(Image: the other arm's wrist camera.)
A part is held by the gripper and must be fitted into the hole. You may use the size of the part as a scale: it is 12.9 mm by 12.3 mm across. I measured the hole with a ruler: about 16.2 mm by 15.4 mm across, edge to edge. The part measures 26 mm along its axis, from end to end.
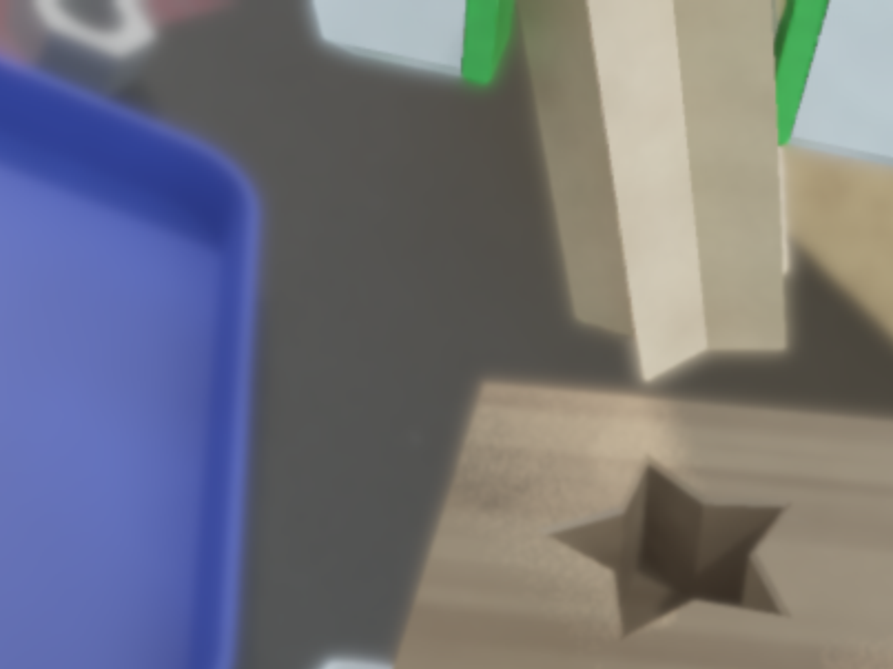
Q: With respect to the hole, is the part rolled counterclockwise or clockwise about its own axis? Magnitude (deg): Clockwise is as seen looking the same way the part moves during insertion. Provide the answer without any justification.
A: 0°

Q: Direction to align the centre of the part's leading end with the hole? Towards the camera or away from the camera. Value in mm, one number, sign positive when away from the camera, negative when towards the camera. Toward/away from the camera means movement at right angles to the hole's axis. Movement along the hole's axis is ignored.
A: -2.4

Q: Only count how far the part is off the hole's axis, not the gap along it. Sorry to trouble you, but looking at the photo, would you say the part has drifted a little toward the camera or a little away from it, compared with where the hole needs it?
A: away

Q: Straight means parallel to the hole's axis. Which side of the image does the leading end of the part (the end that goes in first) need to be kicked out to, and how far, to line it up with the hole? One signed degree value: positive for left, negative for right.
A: 10°

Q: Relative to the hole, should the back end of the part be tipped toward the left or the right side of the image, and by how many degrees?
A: Toward the right side, 10 degrees
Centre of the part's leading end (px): (691, 319)
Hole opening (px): (677, 543)
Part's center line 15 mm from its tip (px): (663, 61)
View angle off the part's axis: 57°
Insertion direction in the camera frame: [-0.02, 0.71, 0.70]
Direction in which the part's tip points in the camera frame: [0.14, 0.72, 0.68]
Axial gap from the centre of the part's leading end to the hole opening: 15.6 mm
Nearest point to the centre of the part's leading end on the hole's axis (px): (696, 344)
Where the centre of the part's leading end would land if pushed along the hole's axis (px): (673, 517)
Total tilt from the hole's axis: 10°
